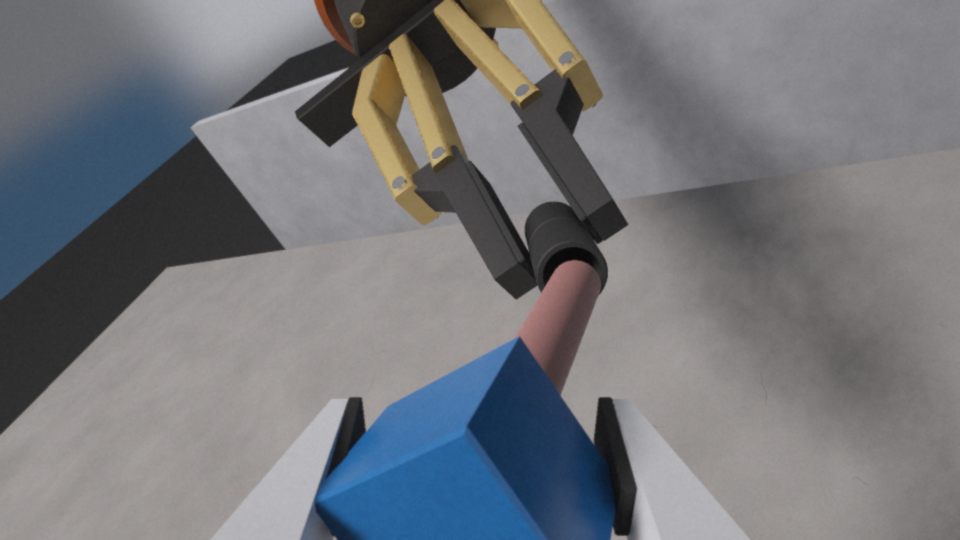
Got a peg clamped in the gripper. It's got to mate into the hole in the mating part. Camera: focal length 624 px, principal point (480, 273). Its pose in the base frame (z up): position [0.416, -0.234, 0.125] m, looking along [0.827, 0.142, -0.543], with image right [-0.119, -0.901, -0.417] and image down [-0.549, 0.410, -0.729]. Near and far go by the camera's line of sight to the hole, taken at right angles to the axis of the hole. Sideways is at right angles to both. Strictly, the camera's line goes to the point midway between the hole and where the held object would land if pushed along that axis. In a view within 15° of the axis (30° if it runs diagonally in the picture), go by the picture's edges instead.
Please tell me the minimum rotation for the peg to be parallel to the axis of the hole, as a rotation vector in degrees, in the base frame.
[5, -7, 16]
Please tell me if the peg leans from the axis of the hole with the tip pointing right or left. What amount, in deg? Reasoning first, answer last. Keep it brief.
Tip at (576, 281)
50 mm back along its center line: (519, 399)
If it were straight, that would be at (628, 401)
The difference has a component of 99.8 px left
At about 6.92 px/mm, that's 99.8 / 6.92 = 14.4 mm
Its rear end leans asin(14.4 / 50) = 17° that way, so its tip points right
Final answer: Right, 17°
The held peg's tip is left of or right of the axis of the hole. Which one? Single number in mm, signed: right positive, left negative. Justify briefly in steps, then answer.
Tip at (576, 281), hole at (572, 275)
Gap along the axis ≈ 7.0 mm
Pushed straight in, it lands at (572, 271)
Its miss has a component of 1.6 px right
Scale that way ≈ 4.41 px/mm
Offset = 1.6 / 4.41 = 0.4 mm
Final answer: 0.4
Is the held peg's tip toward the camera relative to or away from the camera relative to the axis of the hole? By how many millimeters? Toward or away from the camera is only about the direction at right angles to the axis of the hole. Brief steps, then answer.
Tip at (576, 281), hole at (572, 275)
Gap along the axis ≈ 7.0 mm
Pushed straight in, it lands at (572, 271)
Its miss has a component of 3.4 px toward the camera
Scale that way ≈ 4.09 px/mm
Offset = 3.4 / 4.09 = 0.8 mm
Final answer: Toward, 0.8 mm
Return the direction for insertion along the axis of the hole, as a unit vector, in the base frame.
[0.96, 0.00, -0.27]
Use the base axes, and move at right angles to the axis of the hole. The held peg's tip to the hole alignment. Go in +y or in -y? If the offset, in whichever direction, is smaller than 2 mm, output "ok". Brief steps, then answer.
Move right ≈ -0.4 mm, along [-0.01, -1.00, -0.02]
Move away from the camera ≈ 0.8 mm, along [-0.27, 0.03, -0.96]
y: -0.4 × -1.0 + 0.8 × 0.03 = 0.4 mm
Final answer: ok
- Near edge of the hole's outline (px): (561, 249)
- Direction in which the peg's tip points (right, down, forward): [0.31, -0.33, 0.89]
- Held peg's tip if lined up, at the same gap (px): (576, 285)
